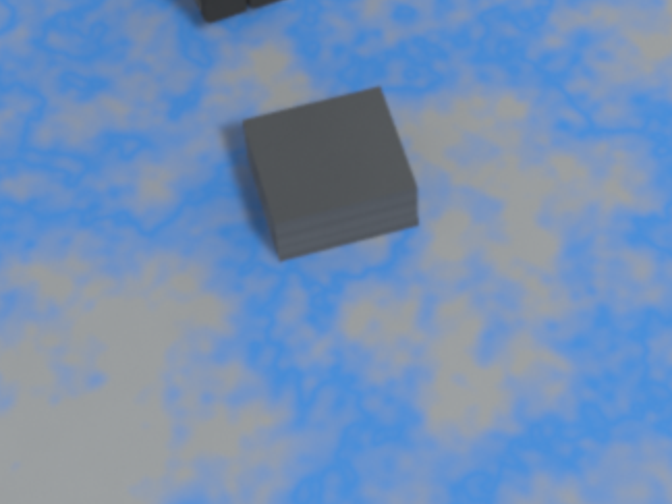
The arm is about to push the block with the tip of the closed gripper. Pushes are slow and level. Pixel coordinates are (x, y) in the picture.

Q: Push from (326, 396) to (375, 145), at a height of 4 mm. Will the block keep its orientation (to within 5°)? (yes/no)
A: no
